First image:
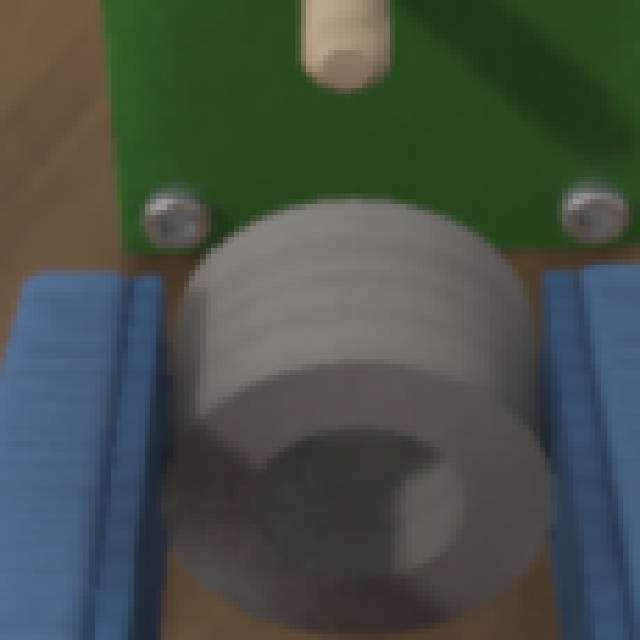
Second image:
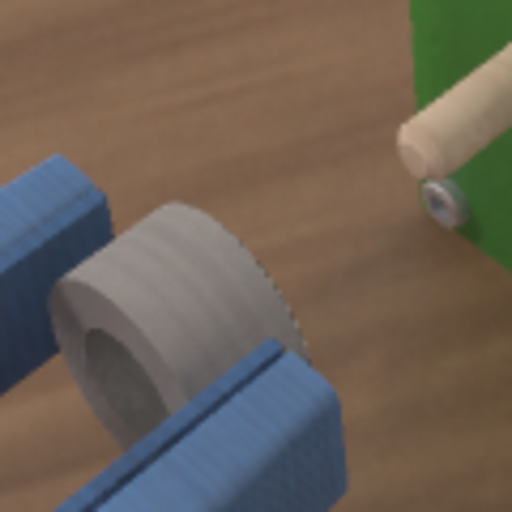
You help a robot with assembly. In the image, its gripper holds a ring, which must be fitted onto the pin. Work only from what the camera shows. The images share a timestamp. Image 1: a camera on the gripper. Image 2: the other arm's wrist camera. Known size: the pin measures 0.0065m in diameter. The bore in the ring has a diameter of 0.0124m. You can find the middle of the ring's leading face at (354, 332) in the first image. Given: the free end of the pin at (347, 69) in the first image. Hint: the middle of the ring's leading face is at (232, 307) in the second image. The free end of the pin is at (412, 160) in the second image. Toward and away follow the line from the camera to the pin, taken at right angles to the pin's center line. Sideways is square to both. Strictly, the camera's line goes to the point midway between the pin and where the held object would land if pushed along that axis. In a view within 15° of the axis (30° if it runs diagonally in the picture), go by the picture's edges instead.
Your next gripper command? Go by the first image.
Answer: It's lined up and straight, so push it straight on.
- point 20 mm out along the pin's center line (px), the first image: (351, 283)
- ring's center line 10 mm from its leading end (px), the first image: (357, 472)
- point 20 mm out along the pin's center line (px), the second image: (257, 281)
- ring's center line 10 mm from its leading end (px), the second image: (146, 373)
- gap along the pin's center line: 23 mm
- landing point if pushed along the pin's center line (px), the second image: (414, 166)
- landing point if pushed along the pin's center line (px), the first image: (349, 76)
